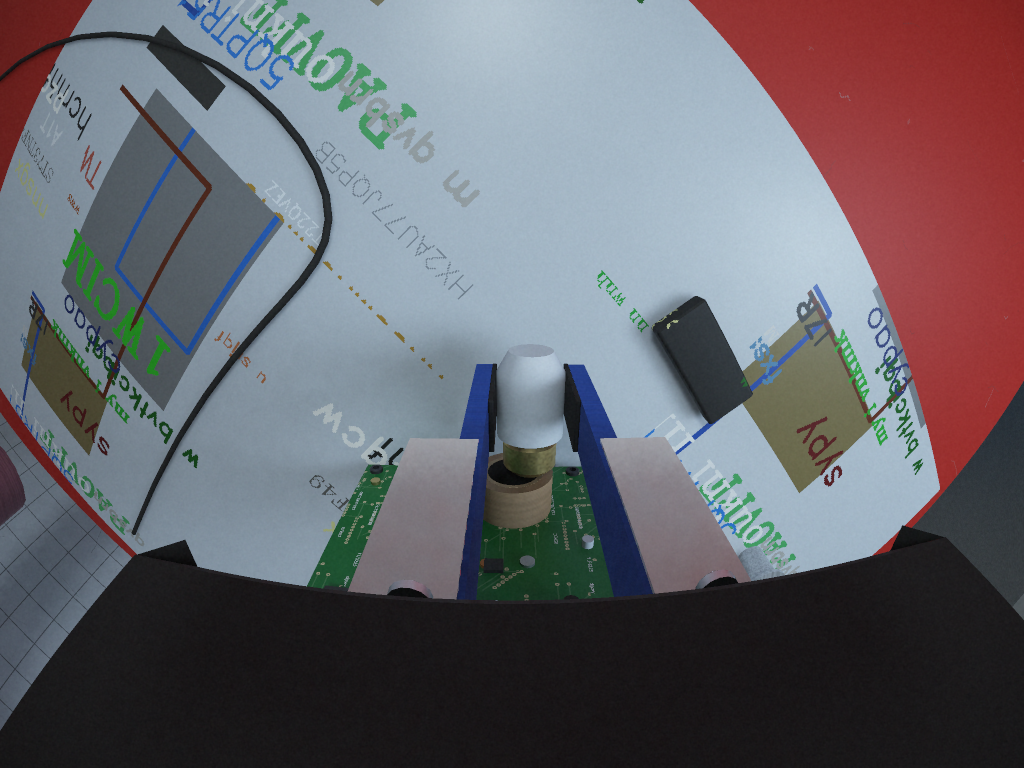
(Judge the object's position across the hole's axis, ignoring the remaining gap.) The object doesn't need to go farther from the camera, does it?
Yes, it does.

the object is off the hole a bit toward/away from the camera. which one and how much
toward, 2.1 mm

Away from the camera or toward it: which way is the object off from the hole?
toward

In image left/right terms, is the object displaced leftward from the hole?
No

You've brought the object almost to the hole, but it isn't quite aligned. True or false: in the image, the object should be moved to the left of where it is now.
True
